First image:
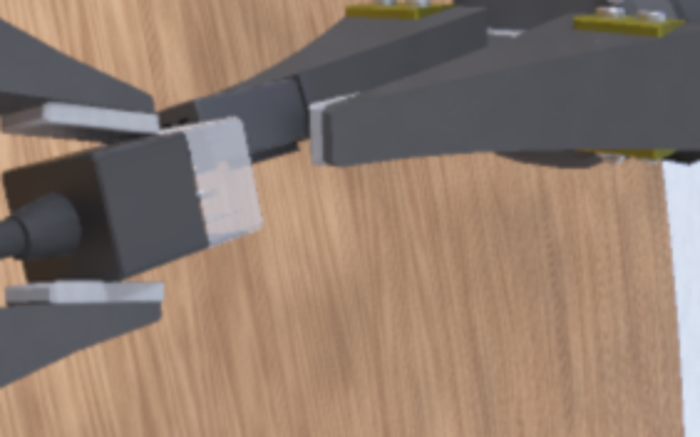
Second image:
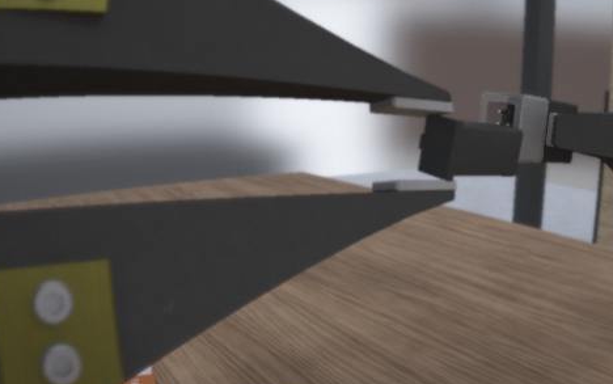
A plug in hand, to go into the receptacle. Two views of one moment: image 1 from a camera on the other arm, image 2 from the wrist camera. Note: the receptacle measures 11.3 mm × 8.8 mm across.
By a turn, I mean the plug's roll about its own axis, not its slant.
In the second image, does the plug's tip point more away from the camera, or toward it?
Away
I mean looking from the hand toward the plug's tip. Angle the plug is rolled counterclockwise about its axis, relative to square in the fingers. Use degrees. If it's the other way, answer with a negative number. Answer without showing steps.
-17
